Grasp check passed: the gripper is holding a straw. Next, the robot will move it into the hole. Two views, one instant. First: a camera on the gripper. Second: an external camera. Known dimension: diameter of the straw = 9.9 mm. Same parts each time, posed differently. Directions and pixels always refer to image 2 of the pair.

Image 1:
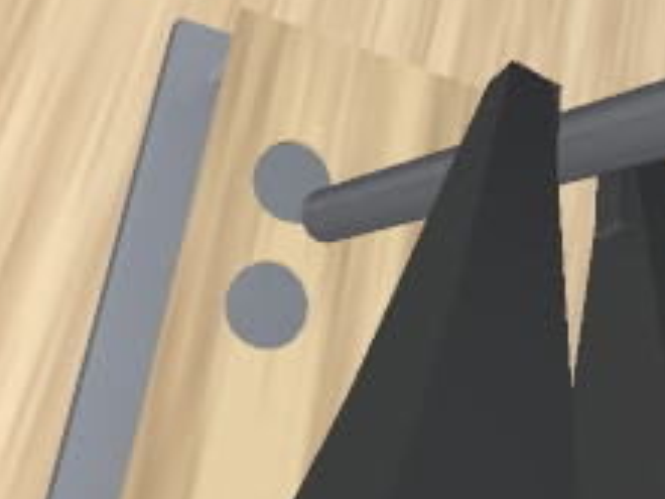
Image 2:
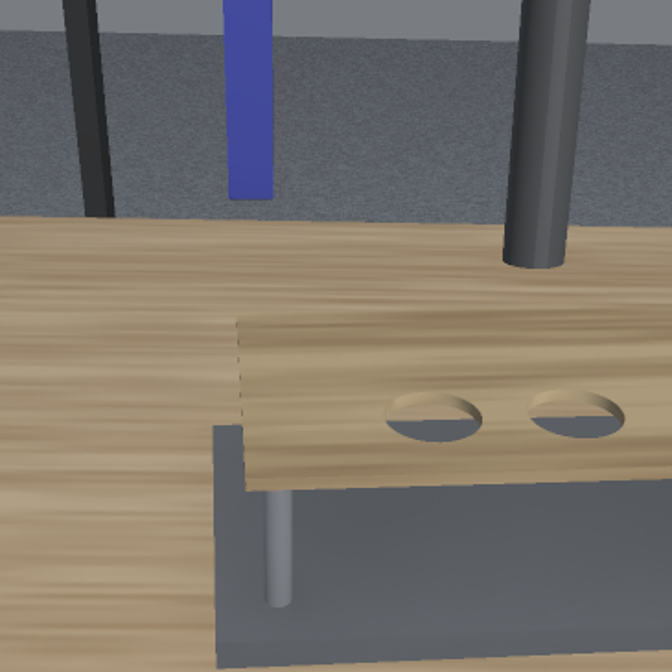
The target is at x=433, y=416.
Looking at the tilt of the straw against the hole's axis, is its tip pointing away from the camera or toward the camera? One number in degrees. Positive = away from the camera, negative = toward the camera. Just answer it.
-7

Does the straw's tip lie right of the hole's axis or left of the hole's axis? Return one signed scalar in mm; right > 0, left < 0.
14

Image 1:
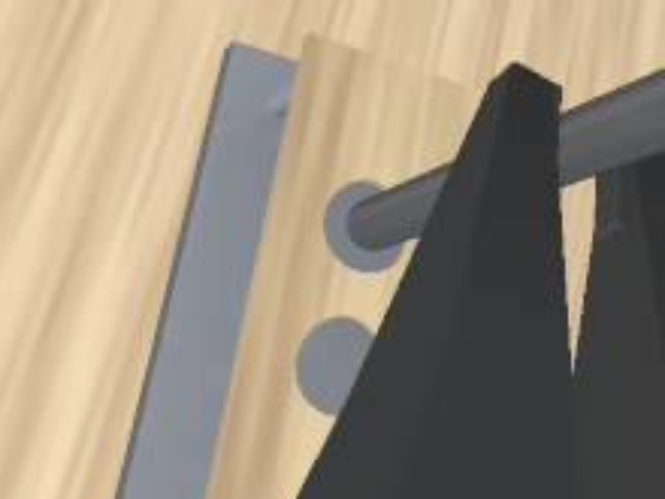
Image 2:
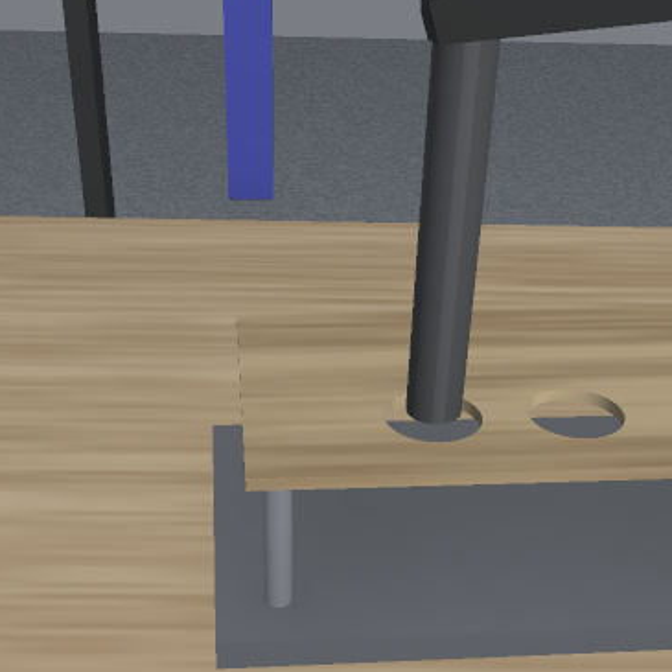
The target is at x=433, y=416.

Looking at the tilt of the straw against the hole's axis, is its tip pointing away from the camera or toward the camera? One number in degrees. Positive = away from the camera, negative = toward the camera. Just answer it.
0

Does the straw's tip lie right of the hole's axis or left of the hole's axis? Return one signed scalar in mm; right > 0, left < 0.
0

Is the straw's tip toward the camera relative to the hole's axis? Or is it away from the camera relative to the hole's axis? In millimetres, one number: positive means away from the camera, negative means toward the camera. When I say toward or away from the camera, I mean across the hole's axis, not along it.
0

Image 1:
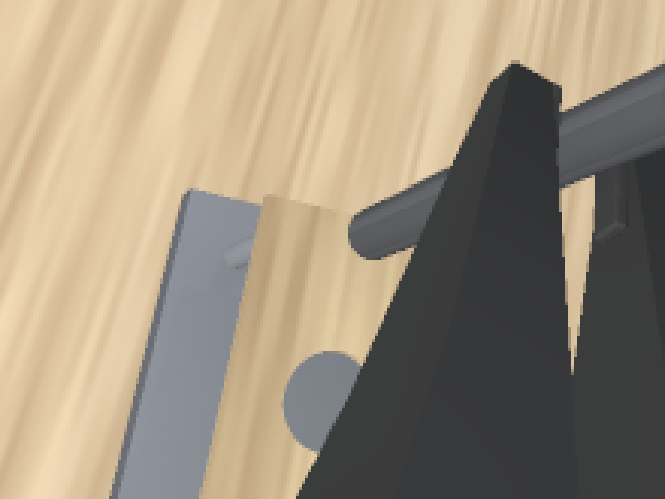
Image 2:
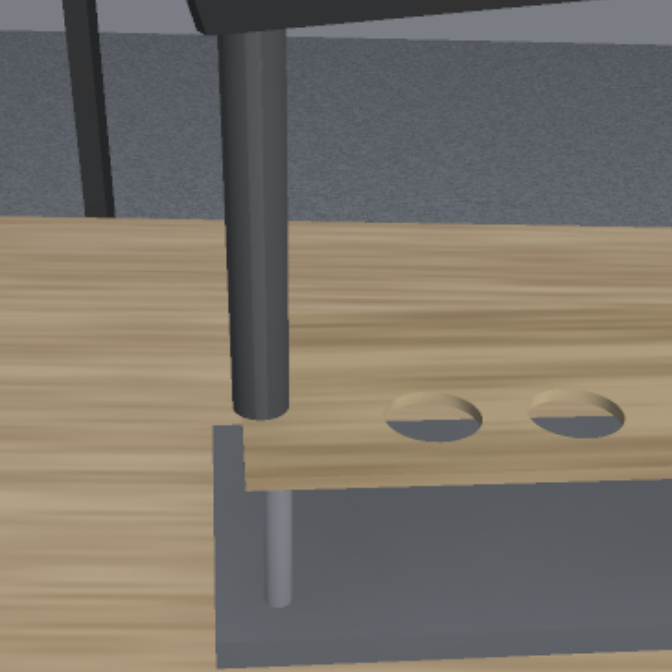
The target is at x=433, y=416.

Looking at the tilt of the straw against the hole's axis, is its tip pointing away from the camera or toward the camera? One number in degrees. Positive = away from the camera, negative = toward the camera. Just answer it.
1

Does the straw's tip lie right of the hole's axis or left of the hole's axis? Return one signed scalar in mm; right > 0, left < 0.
-31

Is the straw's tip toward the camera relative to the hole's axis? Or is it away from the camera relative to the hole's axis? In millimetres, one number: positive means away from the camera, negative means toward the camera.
-2

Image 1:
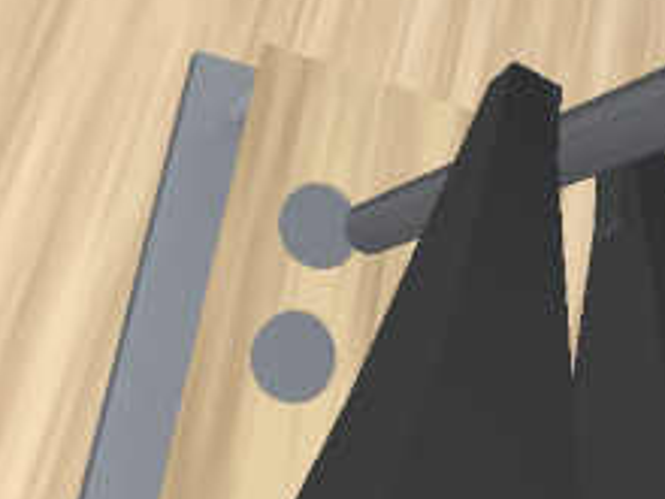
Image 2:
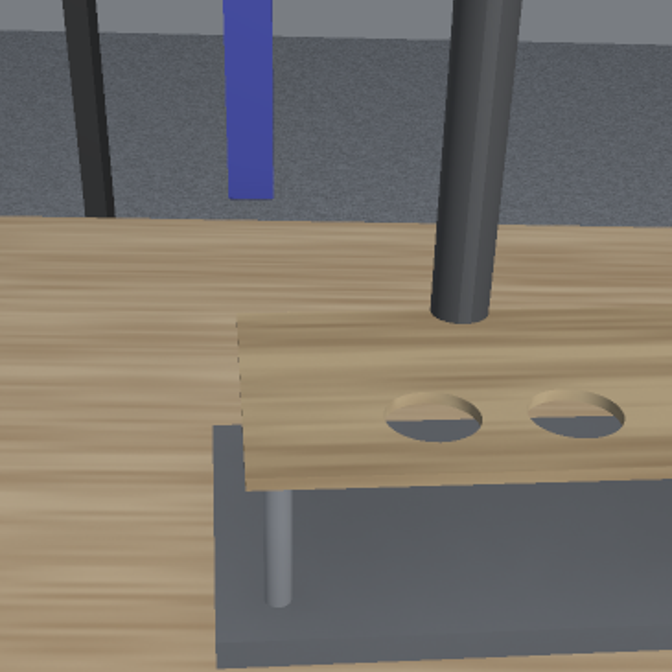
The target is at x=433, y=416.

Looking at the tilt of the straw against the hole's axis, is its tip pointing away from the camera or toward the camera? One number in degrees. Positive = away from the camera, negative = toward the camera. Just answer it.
0

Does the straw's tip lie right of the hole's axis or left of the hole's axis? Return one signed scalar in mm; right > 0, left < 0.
3

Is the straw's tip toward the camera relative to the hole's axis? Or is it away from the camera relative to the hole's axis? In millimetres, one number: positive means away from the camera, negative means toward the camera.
3

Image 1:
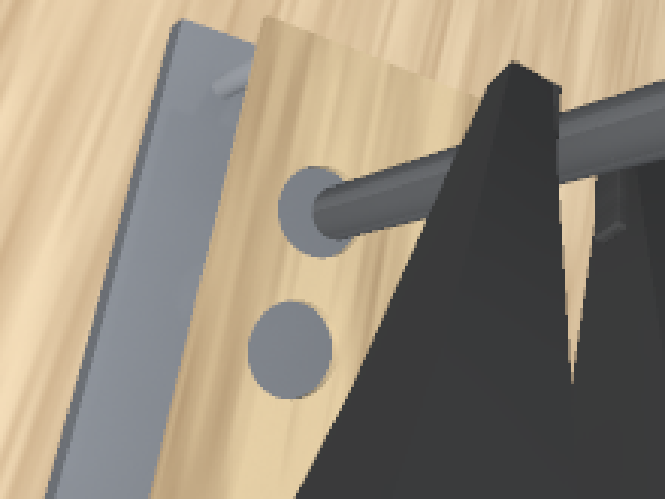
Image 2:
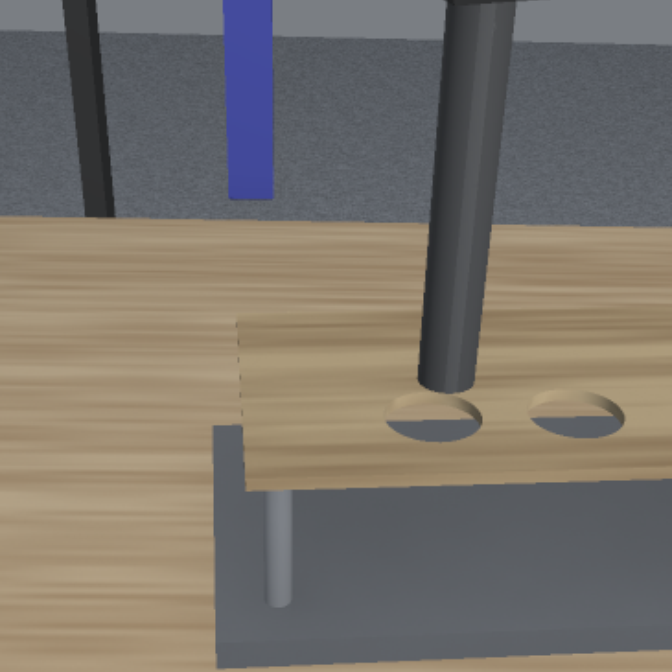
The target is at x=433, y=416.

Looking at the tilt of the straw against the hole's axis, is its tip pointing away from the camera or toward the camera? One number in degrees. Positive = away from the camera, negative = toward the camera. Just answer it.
0

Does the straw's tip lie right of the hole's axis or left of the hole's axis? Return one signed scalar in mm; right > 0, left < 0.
2

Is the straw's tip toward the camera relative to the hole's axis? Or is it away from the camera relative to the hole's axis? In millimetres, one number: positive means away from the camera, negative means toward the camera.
0

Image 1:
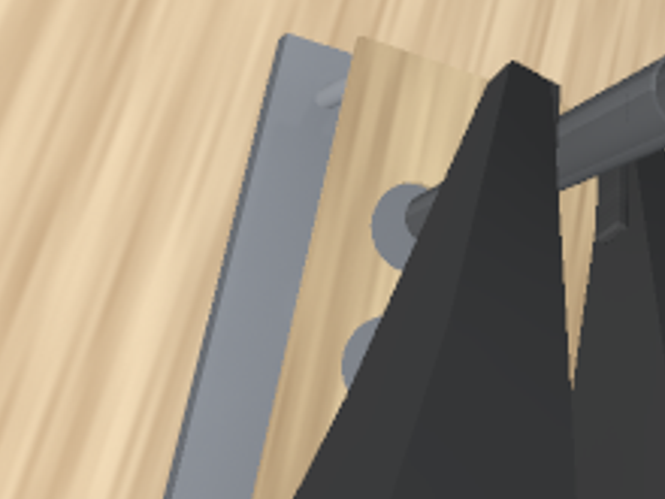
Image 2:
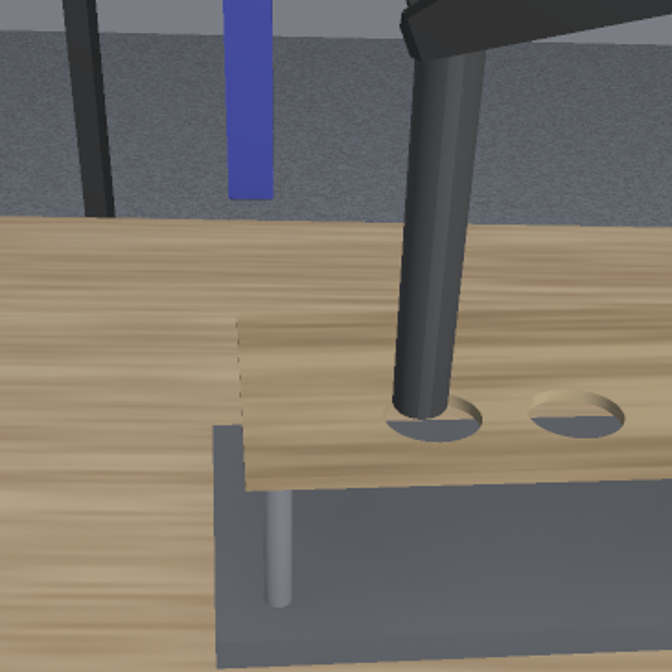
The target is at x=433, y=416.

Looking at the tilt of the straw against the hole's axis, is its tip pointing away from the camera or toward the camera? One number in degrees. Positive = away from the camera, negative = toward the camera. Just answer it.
9

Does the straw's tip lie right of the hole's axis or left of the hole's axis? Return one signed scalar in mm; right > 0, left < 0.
-3

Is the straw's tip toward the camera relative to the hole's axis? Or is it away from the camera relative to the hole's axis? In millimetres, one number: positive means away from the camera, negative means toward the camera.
2
